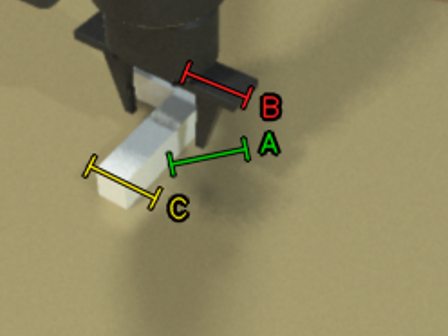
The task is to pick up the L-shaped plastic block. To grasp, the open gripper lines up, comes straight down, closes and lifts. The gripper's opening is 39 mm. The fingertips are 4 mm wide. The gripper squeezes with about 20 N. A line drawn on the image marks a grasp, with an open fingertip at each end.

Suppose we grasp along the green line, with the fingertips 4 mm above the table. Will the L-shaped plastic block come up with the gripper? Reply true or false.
false
